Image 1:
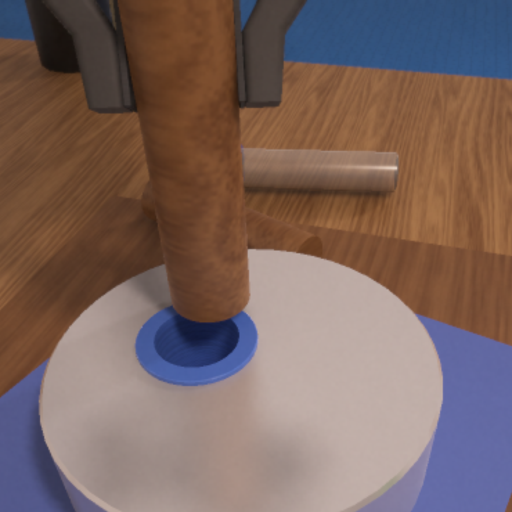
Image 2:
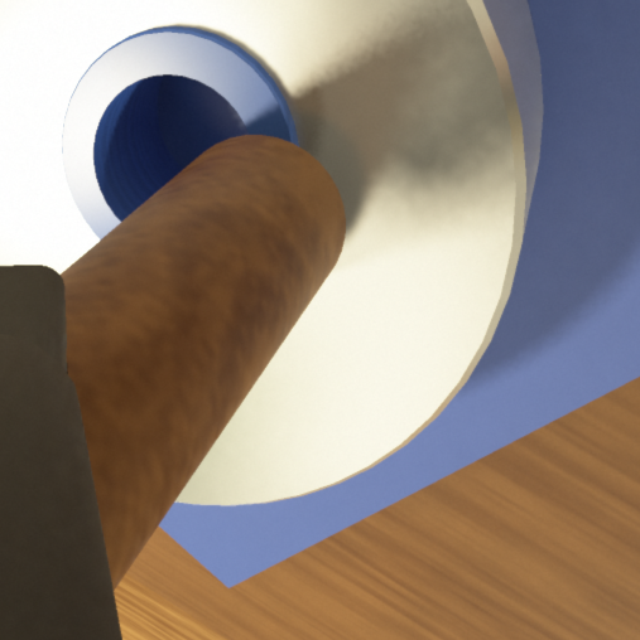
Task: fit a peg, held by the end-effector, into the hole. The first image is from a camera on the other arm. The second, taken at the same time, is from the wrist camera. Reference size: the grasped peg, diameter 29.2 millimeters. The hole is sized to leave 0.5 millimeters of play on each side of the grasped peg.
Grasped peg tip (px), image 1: [210, 295]
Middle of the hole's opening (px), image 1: [196, 337]
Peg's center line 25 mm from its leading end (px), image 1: [204, 240]
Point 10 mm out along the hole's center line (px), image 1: [193, 315]
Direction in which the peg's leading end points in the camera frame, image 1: [0.00, 0.71, 0.70]
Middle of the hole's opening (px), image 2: [170, 167]
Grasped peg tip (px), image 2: [256, 224]
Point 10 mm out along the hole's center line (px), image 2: [148, 188]
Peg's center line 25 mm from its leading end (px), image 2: [195, 292]
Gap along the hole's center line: 0.0048 m
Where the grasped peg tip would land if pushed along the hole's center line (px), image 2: [264, 213]
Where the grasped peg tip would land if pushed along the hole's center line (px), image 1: [212, 305]
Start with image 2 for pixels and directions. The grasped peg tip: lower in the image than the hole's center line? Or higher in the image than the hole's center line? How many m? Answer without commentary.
0.0047 m lower
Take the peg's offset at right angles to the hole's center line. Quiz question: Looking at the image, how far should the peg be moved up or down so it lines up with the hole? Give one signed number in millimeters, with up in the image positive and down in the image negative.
+4.7 mm
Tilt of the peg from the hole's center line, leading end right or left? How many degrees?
3 degrees right
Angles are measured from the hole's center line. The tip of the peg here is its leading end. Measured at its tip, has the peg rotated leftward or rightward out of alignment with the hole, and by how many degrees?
Rightward, 3°
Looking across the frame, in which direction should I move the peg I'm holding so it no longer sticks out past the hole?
To the left.
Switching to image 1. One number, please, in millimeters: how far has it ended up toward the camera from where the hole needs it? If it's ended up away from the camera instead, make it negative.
-16.9 mm
